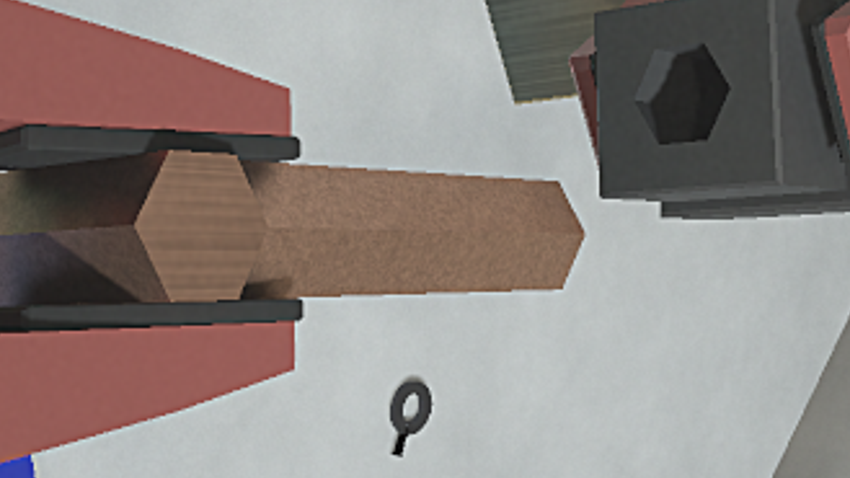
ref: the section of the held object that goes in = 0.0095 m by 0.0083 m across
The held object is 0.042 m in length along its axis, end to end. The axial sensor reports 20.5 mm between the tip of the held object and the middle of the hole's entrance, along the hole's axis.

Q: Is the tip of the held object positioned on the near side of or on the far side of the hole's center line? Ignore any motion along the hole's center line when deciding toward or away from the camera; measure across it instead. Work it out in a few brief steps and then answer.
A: Tip at (540, 236), hole at (681, 94)
Gap along the axis ≈ 20.5 mm
Pushed straight in, it lands at (680, 239)
Its miss has a component of 11.9 px to the near side
Scale that way ≈ 9.68 px/mm
Offset = 11.9 / 9.68 = 1.2 mm
Answer: Near side

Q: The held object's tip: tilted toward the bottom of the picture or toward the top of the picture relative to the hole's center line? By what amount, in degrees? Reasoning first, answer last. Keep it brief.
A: Tip at (540, 236)
30 mm back along its center line: (244, 231)
If it were straight, that would be at (245, 232)
The difference has a component of 0.0 px toward the top of the picture
At about 16.22 px/mm, that's 0.0 / 16.22 = 0.0 mm
Its back end leans asin(0.0 / 30) = 0° that way
Answer: 0 deg

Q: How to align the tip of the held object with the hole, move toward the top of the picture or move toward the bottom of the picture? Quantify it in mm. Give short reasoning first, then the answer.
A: Tip at (540, 236), hole at (681, 94)
Gap along the axis ≈ 20.5 mm
Pushed straight in, it lands at (680, 239)
Its miss has a component of 144.5 px toward the bottom of the picture
Scale that way ≈ 11.29 px/mm
Offset = 144.5 / 11.29 = 12.8 mm
Answer: 12.8 mm up

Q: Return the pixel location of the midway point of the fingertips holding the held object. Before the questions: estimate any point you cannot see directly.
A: (252, 233)

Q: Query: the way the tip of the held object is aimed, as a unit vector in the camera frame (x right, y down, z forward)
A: [0.64, 0.05, 0.77]

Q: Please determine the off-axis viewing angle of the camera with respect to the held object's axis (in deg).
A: 37

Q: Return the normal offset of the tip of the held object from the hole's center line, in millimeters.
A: 12.8
